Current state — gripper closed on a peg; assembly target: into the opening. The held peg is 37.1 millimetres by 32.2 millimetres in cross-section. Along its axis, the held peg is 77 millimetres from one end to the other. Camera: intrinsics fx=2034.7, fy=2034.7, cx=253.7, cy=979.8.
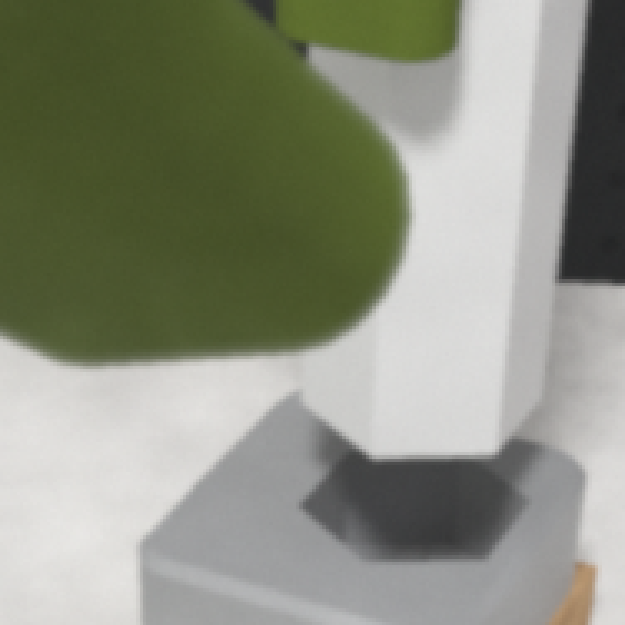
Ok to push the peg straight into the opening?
Yes. It's lined up and straight, so slide it straight in.
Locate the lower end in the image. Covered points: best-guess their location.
(421, 406)
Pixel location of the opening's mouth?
(414, 503)
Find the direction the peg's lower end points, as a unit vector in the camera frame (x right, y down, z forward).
[0.00, 0.70, 0.71]
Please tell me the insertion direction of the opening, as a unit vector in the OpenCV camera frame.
[0.00, 0.70, 0.71]
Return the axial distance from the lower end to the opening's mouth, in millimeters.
17.2 mm
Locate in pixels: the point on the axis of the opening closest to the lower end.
(421, 406)
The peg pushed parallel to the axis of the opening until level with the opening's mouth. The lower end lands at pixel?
(414, 503)
